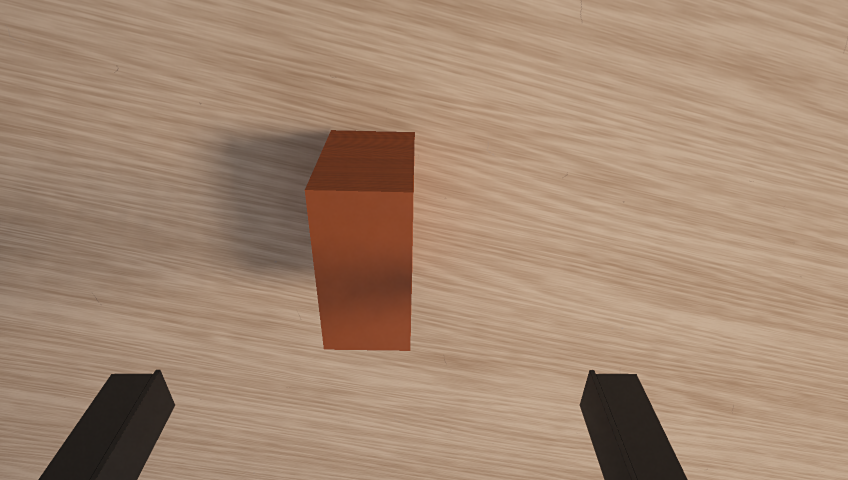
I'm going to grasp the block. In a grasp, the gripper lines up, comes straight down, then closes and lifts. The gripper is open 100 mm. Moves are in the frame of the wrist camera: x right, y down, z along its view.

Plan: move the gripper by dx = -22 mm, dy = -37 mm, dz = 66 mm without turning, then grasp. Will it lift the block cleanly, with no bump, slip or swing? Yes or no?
Yes

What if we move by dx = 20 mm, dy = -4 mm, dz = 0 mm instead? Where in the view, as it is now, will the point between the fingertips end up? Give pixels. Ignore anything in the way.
(460, 371)

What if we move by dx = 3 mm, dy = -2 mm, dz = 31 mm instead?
(396, 349)
